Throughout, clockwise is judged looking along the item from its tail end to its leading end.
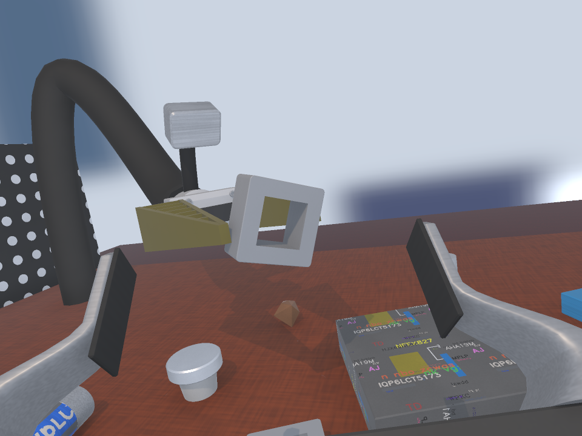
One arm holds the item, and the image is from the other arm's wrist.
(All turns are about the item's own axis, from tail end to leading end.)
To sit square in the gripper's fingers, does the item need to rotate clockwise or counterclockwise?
Clockwise
